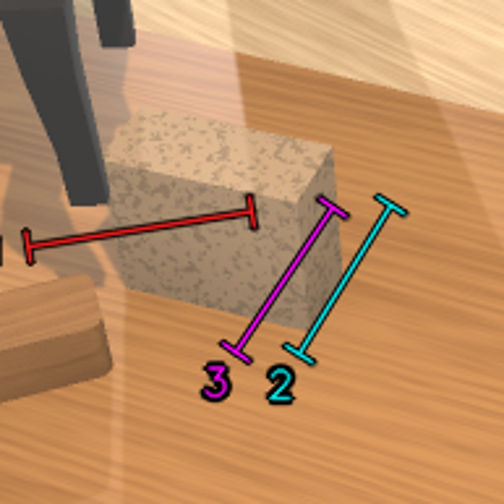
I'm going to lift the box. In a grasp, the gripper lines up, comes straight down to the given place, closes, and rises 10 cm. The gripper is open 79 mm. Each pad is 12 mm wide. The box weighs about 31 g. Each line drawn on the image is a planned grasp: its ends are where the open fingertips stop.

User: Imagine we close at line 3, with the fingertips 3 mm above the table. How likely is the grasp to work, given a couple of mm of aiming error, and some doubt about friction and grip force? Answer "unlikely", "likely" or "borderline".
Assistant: likely
